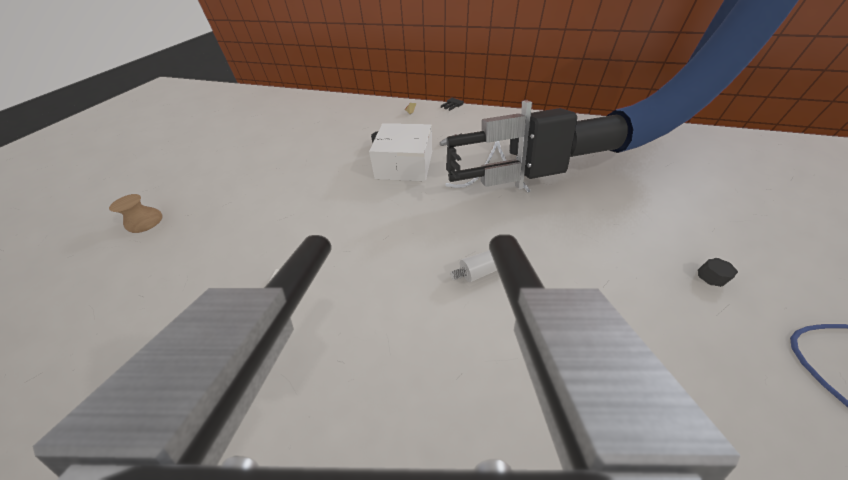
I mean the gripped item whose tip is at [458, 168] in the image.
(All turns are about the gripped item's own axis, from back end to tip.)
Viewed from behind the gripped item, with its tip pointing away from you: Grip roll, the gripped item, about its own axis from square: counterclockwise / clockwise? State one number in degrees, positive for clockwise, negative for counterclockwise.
-7
